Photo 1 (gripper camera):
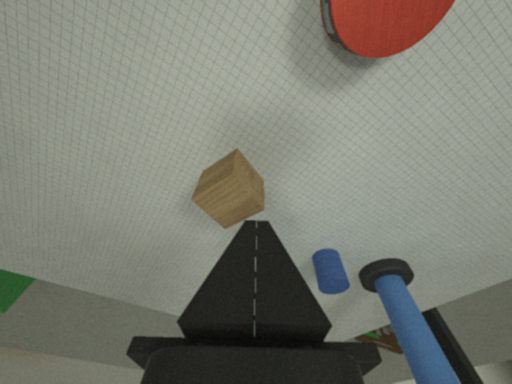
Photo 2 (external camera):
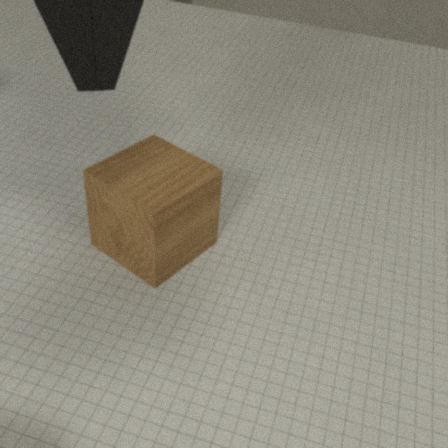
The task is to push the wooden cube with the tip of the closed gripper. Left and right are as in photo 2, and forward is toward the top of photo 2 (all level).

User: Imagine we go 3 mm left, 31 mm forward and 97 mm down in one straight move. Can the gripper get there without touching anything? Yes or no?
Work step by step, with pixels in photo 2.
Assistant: Path of the gripper's tip: (95, 84) to (113, 220)
Height above the table: 135 mm to 38 mm
After 84 mm, a finger hits the wooden cube at (119, 192).
Answer: No
